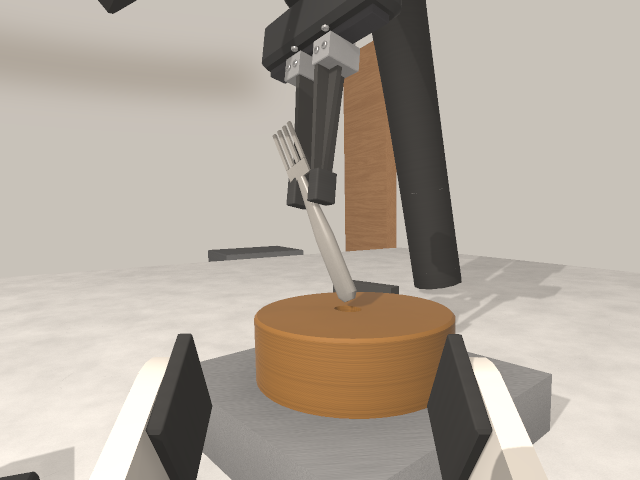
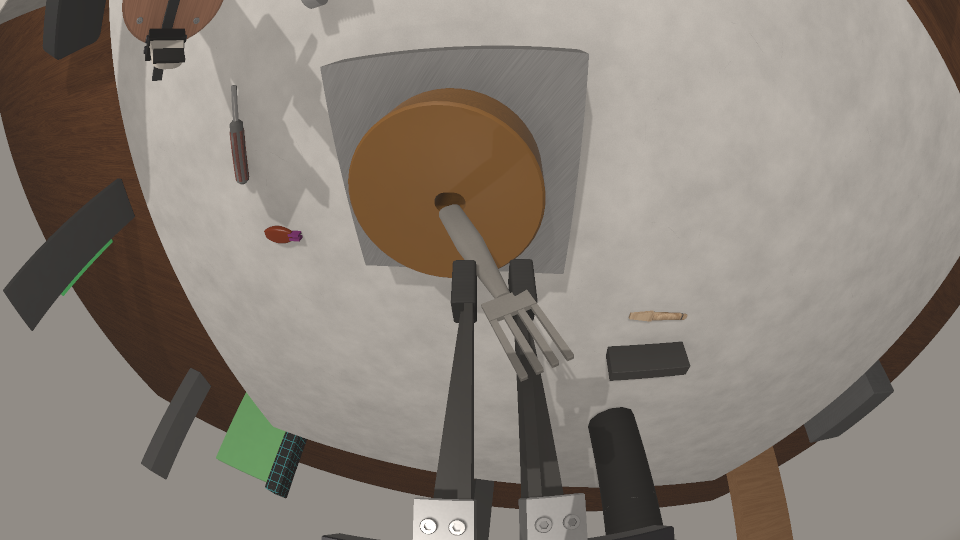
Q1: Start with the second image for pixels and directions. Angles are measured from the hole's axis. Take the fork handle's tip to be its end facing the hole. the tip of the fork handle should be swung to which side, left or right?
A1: right
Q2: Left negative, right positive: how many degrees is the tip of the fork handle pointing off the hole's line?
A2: -20°
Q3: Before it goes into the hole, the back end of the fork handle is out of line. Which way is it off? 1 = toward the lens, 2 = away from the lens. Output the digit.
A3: 1
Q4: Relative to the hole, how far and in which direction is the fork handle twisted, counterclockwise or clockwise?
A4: It's twisted 9° counterclockwise.
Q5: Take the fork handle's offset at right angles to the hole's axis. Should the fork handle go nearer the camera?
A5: Yes
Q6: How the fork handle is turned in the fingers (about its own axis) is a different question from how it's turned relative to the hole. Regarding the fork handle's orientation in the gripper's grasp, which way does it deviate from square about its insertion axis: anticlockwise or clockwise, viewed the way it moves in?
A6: Anticlockwise
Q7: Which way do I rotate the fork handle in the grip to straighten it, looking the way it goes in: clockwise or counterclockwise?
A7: clockwise
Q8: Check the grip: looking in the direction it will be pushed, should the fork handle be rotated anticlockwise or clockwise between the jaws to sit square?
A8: It should be rotated clockwise between the jaws.
